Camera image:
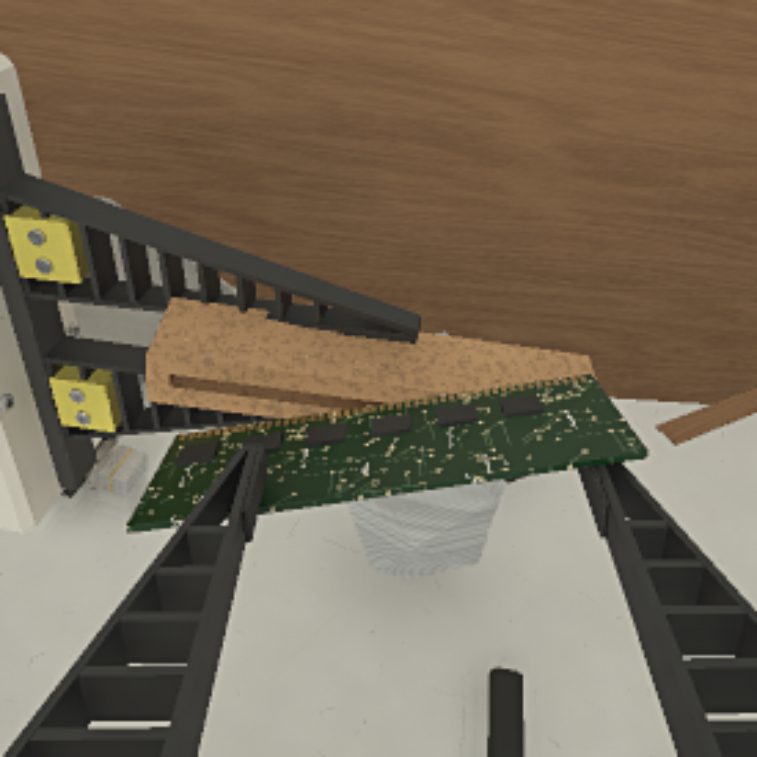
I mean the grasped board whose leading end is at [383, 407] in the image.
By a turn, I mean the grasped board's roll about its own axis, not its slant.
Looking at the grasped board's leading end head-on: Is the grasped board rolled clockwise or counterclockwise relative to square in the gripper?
Clockwise
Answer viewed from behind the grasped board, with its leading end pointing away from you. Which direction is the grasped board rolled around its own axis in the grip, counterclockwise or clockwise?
Counterclockwise
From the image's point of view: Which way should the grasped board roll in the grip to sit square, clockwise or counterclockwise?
Clockwise
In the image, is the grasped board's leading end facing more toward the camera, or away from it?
Away
